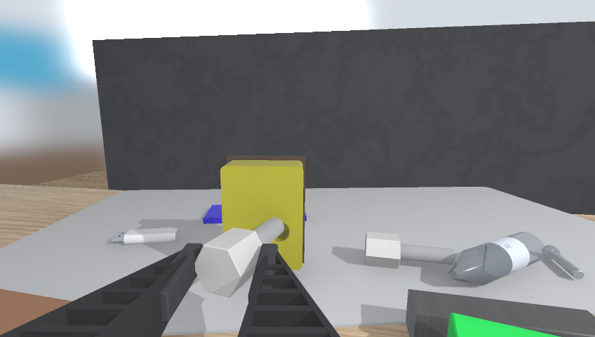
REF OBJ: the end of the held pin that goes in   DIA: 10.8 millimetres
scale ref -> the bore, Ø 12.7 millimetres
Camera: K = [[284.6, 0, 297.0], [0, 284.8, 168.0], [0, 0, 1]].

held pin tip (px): (275, 226)
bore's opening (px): (278, 232)
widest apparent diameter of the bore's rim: 21 px
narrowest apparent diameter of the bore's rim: 20 px
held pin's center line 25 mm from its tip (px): (255, 241)
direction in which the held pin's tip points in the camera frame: [0.34, -0.12, 0.93]
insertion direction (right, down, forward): [0.00, -0.17, 0.98]
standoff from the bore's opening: 4 mm
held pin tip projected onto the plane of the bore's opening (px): (276, 223)
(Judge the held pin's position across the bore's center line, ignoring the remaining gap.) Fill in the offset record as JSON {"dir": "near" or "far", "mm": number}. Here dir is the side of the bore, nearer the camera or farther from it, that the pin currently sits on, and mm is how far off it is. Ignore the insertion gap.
{"dir": "near", "mm": 5}
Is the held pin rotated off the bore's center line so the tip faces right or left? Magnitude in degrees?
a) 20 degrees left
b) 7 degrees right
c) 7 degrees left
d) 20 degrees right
d
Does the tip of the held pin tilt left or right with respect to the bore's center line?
right
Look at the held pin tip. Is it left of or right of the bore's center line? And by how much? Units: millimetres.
2 mm left
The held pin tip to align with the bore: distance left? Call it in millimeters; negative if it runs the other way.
-2
